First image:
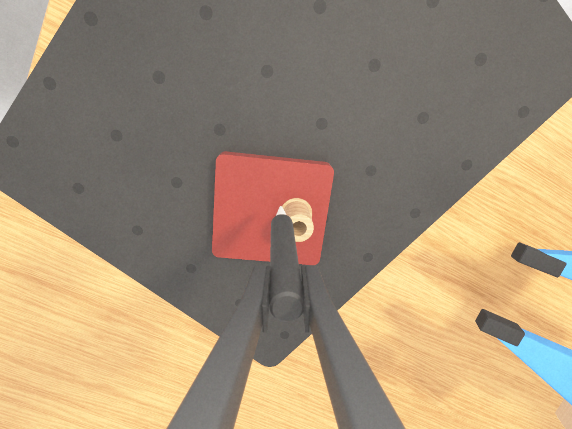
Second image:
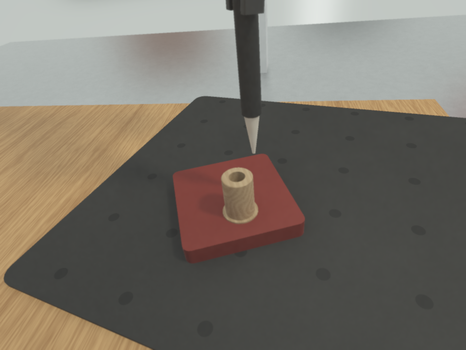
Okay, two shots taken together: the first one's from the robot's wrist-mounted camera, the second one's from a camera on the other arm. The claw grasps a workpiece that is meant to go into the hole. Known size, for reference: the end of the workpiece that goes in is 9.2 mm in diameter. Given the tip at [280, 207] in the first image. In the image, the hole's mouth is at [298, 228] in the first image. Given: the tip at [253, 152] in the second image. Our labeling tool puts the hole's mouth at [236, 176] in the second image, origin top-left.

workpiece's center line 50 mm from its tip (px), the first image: [283, 242]
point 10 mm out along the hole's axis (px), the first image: [300, 234]
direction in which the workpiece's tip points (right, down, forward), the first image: [-0.03, -0.34, 0.94]
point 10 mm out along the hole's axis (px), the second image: [235, 163]
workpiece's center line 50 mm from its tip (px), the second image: [249, 73]
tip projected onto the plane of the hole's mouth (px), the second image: [254, 159]
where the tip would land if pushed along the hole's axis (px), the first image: [280, 204]
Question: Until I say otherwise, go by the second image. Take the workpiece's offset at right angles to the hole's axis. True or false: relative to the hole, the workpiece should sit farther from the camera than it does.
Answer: False
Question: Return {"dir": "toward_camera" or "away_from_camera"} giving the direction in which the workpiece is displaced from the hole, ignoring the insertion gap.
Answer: {"dir": "away_from_camera"}
